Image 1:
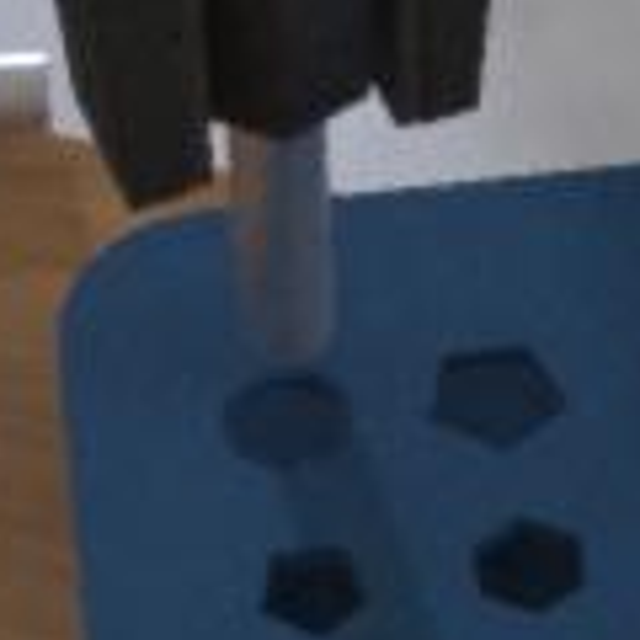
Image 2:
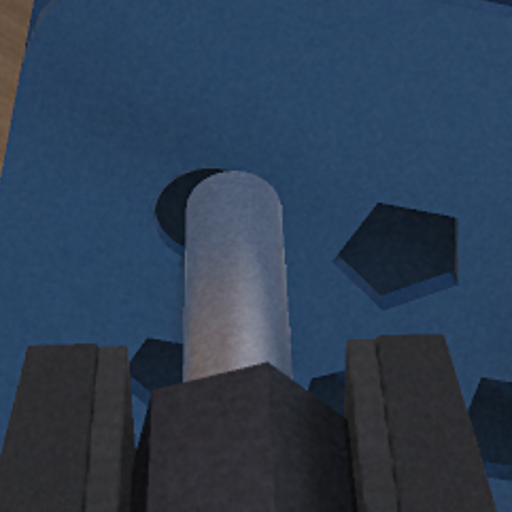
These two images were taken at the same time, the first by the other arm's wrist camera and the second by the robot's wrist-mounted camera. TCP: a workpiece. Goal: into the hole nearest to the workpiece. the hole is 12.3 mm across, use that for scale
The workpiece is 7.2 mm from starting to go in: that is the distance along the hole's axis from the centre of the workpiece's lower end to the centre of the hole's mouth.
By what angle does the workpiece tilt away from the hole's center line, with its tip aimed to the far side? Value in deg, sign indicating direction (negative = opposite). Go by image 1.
0.0

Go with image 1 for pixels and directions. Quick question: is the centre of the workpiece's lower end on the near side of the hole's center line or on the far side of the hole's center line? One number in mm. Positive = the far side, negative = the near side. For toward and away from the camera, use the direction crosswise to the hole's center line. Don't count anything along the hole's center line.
+6.4

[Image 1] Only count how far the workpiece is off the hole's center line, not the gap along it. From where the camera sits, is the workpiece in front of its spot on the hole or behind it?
behind

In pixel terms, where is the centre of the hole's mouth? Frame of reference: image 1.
[287, 418]

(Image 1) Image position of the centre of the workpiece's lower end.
[286, 324]

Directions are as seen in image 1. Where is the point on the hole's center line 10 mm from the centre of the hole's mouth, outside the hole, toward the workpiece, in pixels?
[284, 353]

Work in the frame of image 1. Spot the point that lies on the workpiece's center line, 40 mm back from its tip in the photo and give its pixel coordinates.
[272, 35]

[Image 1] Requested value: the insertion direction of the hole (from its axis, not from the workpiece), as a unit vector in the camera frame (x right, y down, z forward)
[0.04, 0.62, 0.78]

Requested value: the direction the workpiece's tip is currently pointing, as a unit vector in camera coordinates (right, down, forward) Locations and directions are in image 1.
[0.04, 0.62, 0.78]

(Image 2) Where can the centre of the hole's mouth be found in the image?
[211, 220]

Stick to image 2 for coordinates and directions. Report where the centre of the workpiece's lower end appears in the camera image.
[233, 211]

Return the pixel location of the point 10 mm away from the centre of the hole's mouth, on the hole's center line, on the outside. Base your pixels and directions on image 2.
[211, 276]

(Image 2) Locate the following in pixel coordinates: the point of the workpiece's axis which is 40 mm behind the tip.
[240, 486]

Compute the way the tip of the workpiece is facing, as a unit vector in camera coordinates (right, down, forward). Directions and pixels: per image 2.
[-0.06, -0.56, 0.82]

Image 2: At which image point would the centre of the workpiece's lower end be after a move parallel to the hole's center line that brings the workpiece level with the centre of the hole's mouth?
[232, 173]

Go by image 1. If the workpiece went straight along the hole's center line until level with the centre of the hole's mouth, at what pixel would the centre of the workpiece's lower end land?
[288, 370]

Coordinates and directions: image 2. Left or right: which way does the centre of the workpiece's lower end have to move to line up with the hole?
Left

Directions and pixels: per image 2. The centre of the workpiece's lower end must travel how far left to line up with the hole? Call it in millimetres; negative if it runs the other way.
+2.3
